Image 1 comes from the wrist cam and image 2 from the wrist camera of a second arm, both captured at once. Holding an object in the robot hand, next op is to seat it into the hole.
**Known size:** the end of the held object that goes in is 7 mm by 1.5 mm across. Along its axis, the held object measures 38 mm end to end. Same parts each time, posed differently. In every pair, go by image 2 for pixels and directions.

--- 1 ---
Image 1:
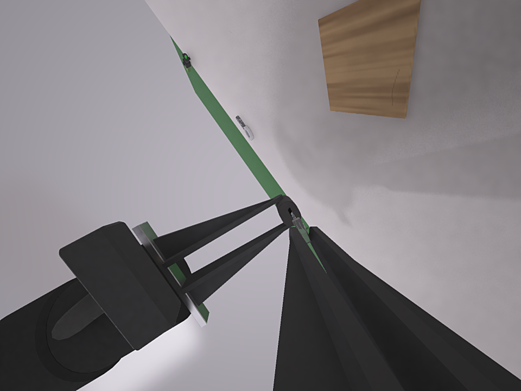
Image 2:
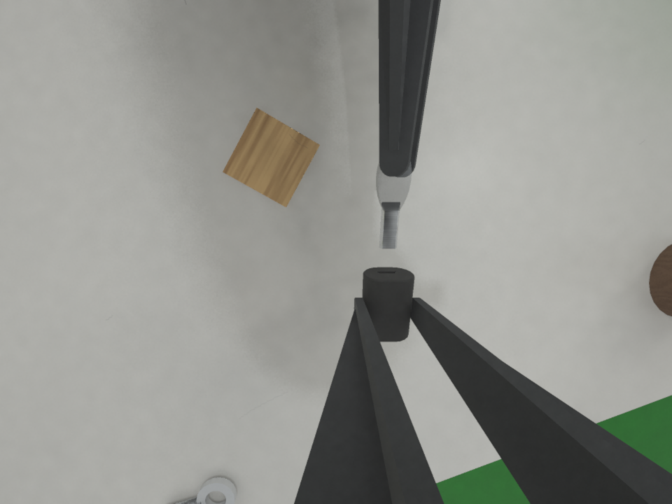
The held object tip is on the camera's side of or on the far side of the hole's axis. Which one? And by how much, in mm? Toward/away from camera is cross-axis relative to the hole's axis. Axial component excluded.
0 mm
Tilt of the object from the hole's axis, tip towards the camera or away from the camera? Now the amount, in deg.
0°
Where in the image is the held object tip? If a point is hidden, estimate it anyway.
(388, 248)
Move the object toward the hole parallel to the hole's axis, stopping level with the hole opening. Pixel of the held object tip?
(386, 272)
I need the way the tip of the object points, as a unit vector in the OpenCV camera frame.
[0.00, 0.96, 0.29]

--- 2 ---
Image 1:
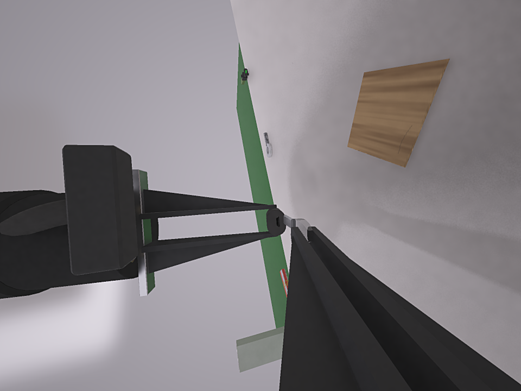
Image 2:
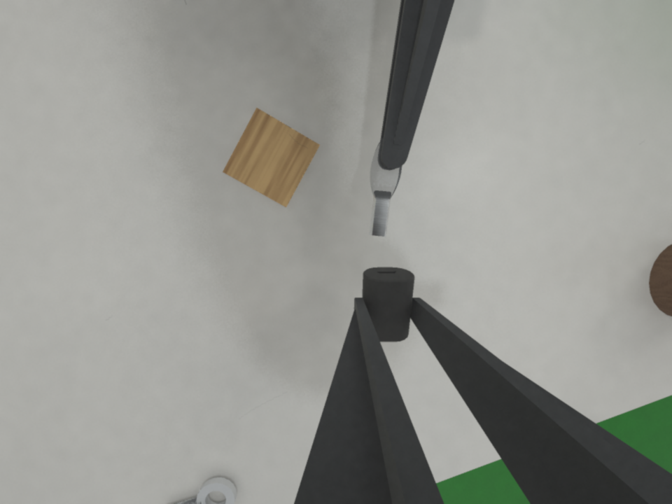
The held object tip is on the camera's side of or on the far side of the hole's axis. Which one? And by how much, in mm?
Far side, 3 mm
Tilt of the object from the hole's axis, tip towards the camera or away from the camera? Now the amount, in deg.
Towards, 14°
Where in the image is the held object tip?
(377, 236)
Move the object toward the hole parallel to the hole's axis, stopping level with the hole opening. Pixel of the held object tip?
(376, 268)
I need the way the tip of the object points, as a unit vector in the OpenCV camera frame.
[-0.10, 0.99, 0.07]

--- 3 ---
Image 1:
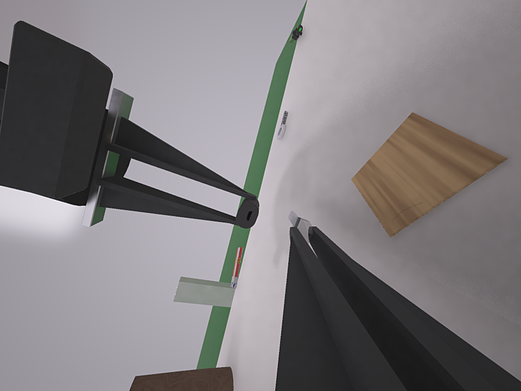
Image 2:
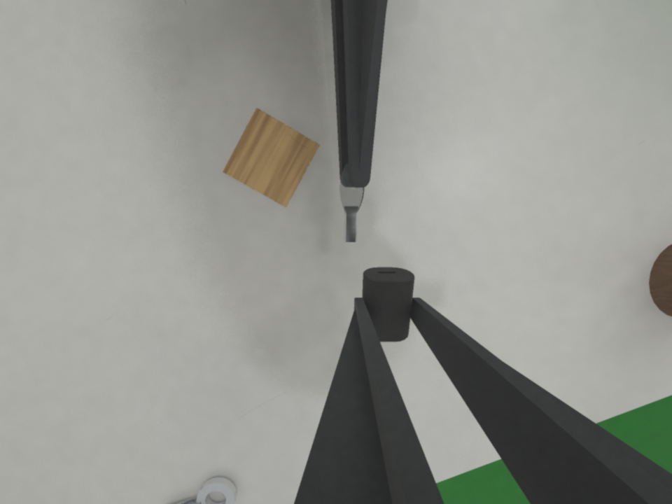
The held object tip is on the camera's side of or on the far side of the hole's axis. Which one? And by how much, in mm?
Far side, 24 mm
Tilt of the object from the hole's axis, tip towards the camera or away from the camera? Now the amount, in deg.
Towards, 5°
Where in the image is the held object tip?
(350, 241)
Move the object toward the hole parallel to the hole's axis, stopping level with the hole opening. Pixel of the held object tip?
(350, 253)
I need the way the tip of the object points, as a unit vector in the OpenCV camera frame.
[-0.01, 0.98, 0.20]

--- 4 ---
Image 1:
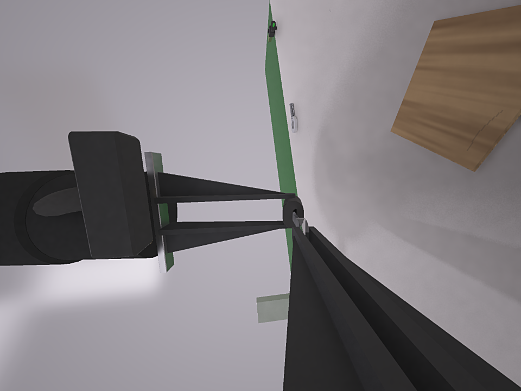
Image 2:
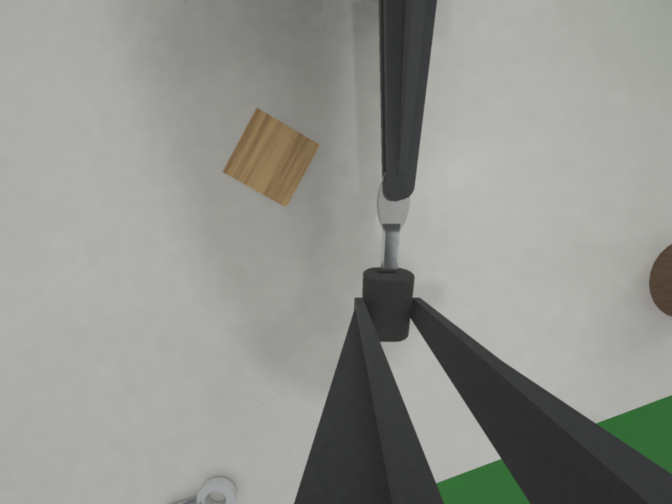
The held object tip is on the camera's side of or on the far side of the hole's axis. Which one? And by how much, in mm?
Camera's side, 1 mm
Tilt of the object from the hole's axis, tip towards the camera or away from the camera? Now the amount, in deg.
Towards, 9°
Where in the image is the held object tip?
(389, 268)
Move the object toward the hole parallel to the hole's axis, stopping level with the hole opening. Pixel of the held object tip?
(389, 273)
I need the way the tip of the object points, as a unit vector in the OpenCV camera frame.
[-0.01, 0.99, 0.14]
